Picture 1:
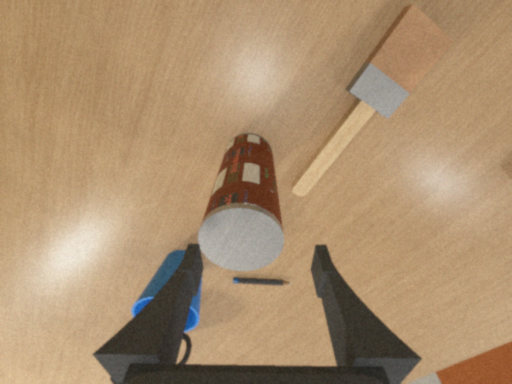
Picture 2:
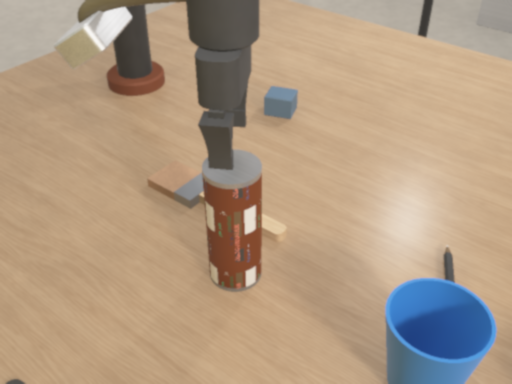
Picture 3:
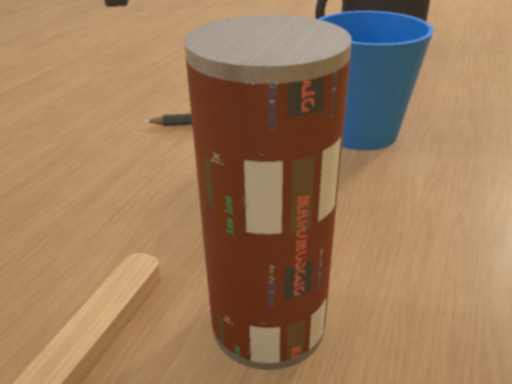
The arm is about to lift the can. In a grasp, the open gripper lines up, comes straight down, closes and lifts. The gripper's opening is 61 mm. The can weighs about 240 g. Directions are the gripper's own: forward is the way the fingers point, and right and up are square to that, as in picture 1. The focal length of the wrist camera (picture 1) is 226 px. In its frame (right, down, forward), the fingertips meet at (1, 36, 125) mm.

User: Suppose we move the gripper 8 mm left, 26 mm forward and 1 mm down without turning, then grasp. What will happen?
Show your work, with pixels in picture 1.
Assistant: Open fingertips: (198, 226) and (291, 227)
Their height above the table: 123 mm
Way in: clear.
The fingers overlap it by 11 mm from their tips.
Width at the pads: 52 mm
Once gripped, the pads press on it head-on.
Weight: about 240 g
Center of mass: (246, 186), 3 mm horizontally from the middle of where it's gripped
The pads can hold that.
Answer: It's held firmly, and lifts cleanly.
